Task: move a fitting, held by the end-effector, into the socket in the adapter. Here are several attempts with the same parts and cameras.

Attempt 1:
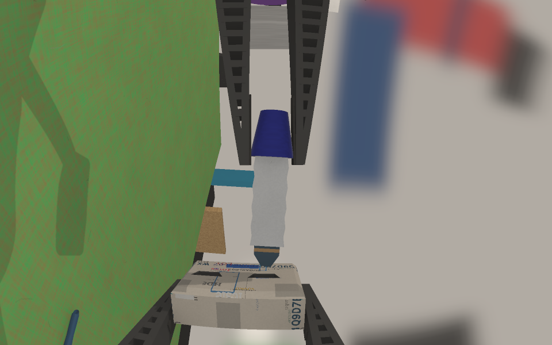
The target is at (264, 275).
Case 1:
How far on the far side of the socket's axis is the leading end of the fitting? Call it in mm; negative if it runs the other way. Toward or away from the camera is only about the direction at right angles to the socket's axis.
2.7
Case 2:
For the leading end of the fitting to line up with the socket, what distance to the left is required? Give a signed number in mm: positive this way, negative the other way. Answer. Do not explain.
0.8
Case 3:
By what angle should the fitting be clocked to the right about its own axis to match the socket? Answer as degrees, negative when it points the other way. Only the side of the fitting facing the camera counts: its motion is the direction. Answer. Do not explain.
1
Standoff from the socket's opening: 4.0 mm

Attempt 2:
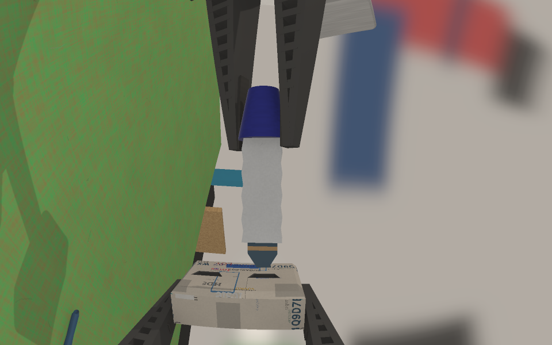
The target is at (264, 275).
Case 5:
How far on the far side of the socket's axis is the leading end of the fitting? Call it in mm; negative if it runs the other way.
-15.6
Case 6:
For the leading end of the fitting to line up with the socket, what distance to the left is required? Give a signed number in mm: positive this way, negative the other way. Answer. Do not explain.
-0.6
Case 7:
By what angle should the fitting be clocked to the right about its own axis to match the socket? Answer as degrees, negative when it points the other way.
3
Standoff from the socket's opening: 9.8 mm

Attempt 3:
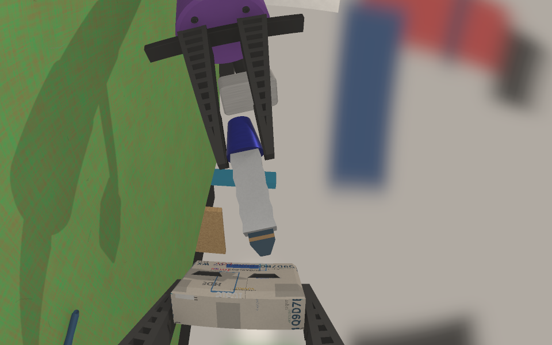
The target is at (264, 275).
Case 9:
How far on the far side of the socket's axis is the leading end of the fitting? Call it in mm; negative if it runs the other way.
-1.6
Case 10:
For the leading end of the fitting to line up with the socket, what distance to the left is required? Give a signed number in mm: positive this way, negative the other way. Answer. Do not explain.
0.6
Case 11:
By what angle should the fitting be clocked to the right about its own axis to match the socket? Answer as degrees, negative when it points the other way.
0
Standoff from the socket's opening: 10.3 mm

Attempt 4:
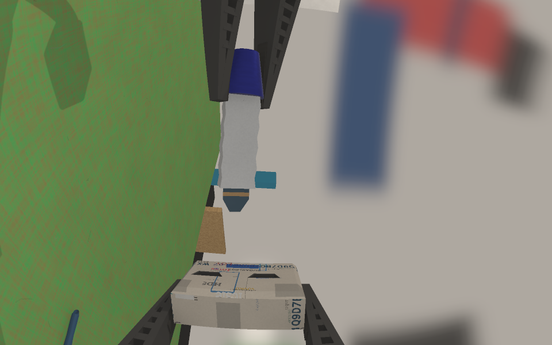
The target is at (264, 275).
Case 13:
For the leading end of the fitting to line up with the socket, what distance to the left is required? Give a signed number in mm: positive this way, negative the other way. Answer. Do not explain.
-13.1
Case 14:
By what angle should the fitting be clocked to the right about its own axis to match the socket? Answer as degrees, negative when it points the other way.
-17
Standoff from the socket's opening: 29.5 mm

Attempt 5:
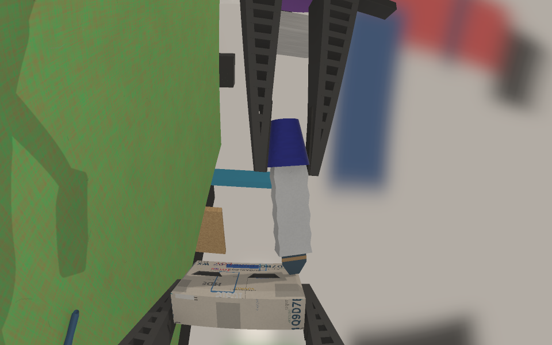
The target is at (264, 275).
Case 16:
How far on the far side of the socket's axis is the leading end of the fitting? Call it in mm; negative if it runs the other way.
2.6
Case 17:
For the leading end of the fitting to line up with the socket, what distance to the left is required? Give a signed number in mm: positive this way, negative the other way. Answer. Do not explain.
13.7
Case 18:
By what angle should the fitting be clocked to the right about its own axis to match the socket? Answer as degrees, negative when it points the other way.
-9
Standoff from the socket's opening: 0.3 mm

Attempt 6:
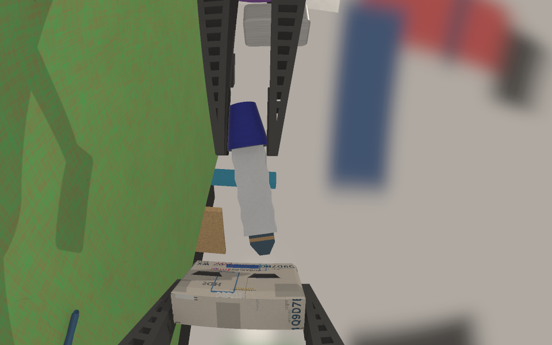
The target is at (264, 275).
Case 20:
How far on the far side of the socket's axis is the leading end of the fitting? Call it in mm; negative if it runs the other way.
4.9
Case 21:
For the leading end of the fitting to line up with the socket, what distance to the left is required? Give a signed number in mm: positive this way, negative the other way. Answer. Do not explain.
0.2
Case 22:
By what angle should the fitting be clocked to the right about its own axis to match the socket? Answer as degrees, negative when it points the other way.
1
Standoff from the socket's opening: 8.8 mm

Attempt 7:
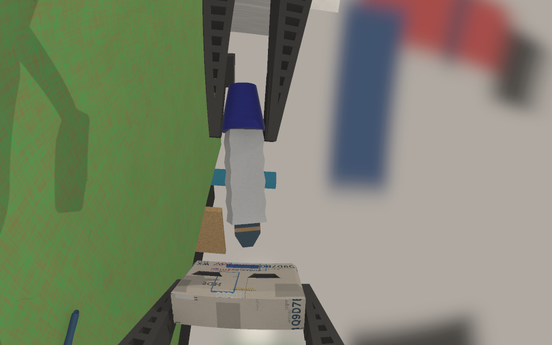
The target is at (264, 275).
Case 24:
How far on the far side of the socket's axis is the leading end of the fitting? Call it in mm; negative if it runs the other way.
-3.0
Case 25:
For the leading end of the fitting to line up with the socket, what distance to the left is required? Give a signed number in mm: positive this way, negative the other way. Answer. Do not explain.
-7.4
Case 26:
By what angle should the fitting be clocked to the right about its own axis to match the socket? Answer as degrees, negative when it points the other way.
-21
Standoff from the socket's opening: 14.7 mm

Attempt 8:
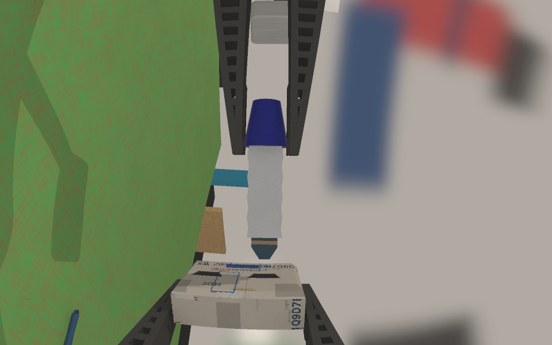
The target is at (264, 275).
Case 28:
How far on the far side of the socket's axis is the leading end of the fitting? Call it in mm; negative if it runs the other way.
0.0
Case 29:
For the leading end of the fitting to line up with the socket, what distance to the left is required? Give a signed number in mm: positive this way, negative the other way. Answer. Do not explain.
0.0
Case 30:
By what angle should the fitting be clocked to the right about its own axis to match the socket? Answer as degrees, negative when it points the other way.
0
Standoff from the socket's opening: 8.3 mm
